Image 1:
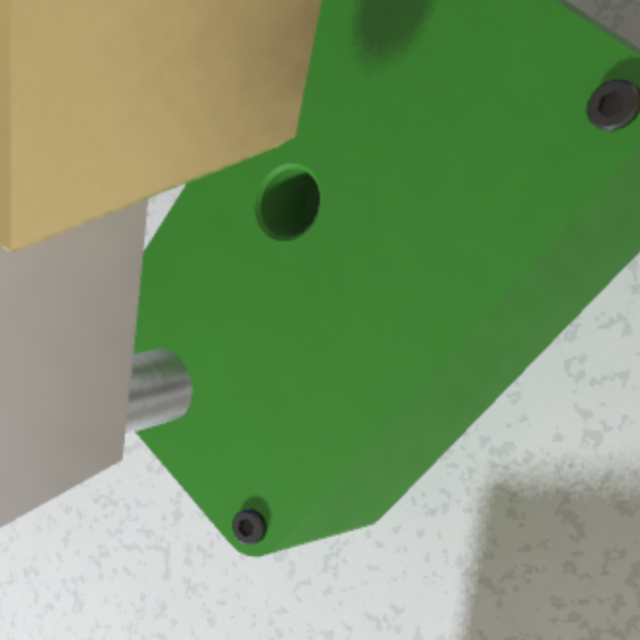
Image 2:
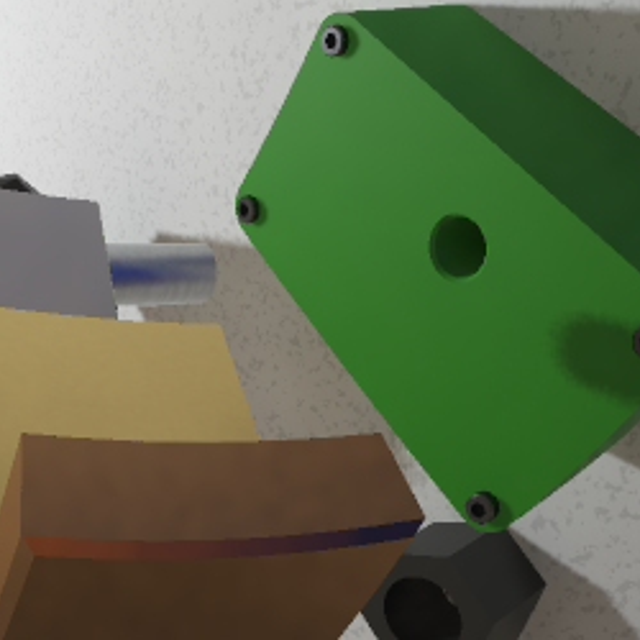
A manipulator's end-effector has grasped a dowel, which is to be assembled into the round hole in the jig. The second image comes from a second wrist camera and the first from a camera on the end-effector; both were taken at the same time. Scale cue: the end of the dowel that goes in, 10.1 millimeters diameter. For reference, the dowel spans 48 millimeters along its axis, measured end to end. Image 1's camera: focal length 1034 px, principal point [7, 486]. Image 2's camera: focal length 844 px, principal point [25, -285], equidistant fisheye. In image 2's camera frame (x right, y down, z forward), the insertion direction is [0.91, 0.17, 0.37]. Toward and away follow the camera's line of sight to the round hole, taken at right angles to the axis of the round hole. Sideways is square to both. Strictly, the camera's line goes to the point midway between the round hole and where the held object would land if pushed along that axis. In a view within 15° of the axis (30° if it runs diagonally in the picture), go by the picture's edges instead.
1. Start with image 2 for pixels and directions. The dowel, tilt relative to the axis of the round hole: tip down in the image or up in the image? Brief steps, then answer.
Tip at [201, 272]
10 mm back along its center line: [142, 274]
If it were straight, that would be at [146, 282]
The difference has a component of 9.0 px up in the image
At about 6.17 px/mm, that's 9.0 / 6.17 = 1.5 mm
Its rear end leans asin(1.5 / 10) = 9° that way, so its tip points down in the image
=> down
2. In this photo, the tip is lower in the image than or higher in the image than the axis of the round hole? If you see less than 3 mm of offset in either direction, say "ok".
higher
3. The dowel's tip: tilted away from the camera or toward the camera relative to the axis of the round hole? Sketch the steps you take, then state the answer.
If it were straight, the dowel would be seen about 56° from end-on
It's seen about 62° from end-on
Its rear end leans 62 - 56 = 6° away from the camera, so its tip points toward the camera
=> toward
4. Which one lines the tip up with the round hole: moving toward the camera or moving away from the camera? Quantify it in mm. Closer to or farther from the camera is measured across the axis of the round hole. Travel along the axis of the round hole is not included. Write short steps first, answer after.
Image 2: tip at [201, 272], round hole at [457, 248]
Image 1: tip at [164, 385], round hole at [287, 202]
Let g be the gap along the axis, d the offset away from image 2's camera, and s the offset downward in image 2
s ≈ -7.7 mm
In image 2 it looks 38.4 mm out along the axis: 0.64 g + 0.77 d + 0.03 s = 38.4
In image 1 it looks 11.3 mm out along the axis: 0.53 g - 0.4 d - 0.74 s = 11.3
Solving: g = 29.8 mm, d = 25.4 mm
=> toward, 25.4 mm
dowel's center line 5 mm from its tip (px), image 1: [138, 391]
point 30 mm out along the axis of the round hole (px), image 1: [166, 186]
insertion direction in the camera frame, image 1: [0.73, -0.11, 0.68]
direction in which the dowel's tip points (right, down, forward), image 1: [0.79, -0.24, 0.57]
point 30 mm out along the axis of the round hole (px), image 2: [316, 296]
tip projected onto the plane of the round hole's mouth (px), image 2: [338, 240]
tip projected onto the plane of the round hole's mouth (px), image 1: [282, 376]
